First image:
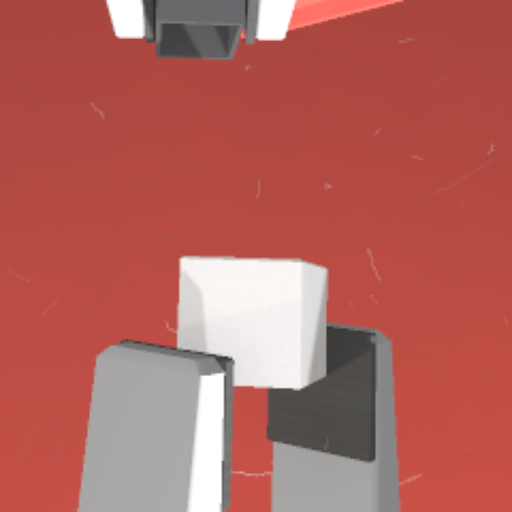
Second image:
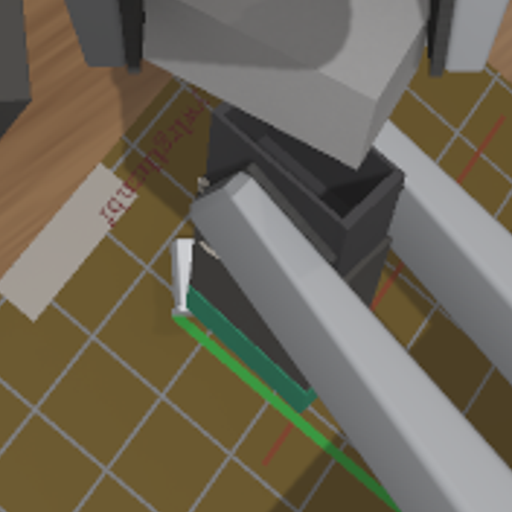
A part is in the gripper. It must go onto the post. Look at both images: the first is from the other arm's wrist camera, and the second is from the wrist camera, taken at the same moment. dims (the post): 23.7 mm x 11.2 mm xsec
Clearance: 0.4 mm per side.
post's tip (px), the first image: (196,41)
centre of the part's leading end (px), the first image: (259,262)
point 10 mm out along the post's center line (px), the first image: (194,114)
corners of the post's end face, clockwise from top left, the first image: (155,20), (245,23), (232,59), (155,56)
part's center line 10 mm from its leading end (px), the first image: (257,341)
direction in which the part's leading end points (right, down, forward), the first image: [0.04, -0.97, 0.24]
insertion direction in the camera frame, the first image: [0.03, -0.97, 0.23]
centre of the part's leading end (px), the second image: (277,63)
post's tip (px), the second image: (308,142)
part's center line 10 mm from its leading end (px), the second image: (286,12)
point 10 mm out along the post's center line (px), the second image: (316,102)
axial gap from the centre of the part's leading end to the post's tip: 29.0 mm
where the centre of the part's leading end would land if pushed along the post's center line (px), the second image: (259,186)
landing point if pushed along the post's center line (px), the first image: (263,44)
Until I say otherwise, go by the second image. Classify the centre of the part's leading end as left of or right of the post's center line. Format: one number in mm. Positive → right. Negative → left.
-5.2
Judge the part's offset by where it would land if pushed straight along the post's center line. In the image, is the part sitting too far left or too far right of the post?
Left
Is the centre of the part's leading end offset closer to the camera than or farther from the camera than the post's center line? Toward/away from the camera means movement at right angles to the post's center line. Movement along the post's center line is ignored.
closer
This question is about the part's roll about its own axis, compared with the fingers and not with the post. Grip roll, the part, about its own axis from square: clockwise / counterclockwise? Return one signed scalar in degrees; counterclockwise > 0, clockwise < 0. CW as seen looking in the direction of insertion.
-28
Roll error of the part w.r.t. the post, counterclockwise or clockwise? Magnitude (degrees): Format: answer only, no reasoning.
15 degrees counterclockwise
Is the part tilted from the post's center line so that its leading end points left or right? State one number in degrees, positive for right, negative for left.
-1
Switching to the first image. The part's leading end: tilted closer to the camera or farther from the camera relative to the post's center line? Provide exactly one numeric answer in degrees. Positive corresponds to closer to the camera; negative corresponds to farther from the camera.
0
